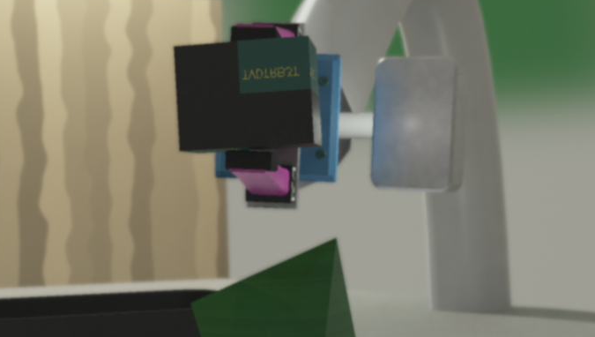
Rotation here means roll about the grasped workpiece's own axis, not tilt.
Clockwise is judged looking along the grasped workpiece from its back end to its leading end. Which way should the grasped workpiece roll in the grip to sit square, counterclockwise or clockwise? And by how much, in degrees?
5.6° counterclockwise
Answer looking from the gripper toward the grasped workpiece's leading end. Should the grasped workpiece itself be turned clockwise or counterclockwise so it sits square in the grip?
Counterclockwise
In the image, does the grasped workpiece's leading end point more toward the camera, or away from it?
Toward
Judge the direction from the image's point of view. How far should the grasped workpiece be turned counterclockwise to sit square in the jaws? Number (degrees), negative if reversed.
-5.6
